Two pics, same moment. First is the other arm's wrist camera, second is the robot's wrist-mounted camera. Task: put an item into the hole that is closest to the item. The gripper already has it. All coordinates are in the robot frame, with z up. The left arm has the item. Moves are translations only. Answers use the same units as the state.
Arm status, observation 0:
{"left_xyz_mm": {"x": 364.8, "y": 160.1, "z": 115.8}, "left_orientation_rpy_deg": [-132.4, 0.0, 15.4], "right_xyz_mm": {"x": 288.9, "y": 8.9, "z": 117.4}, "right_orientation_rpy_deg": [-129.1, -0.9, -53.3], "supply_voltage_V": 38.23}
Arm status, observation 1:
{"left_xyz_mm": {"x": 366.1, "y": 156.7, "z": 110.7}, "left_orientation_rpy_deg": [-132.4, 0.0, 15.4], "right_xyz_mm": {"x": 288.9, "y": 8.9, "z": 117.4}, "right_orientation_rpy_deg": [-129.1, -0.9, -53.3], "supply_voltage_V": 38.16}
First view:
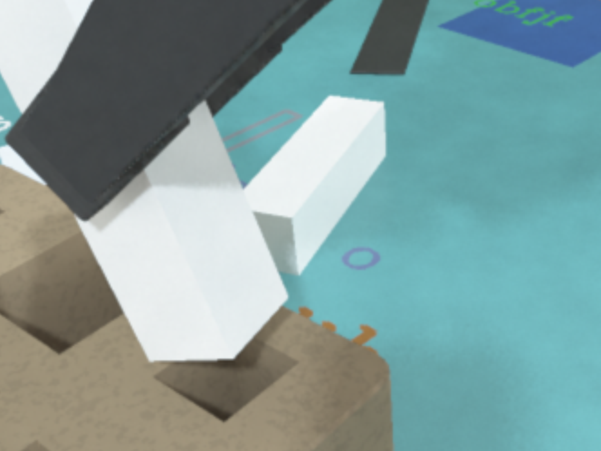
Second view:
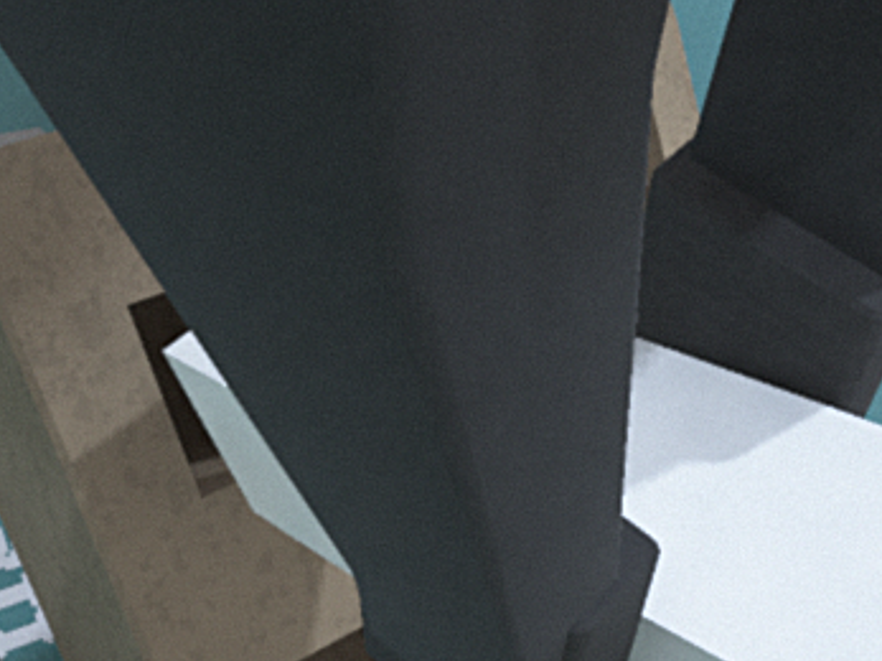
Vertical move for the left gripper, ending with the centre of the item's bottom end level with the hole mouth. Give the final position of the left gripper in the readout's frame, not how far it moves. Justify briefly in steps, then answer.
Now at {"x": 366.1, "y": 156.7, "z": 110.7}
Move by {"x": 0.0, "y": 0.0, "z": -12.8}
x: 366.1 + 0.0 = 366.1
y: 156.7 + 0.0 = 156.7
z: 110.7 - 12.8 = 97.9
Answer: {"x": 366.1, "y": 156.7, "z": 97.9}
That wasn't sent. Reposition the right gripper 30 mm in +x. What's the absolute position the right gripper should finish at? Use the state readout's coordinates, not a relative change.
{"x": 318.9, "y": 8.9, "z": 117.4}
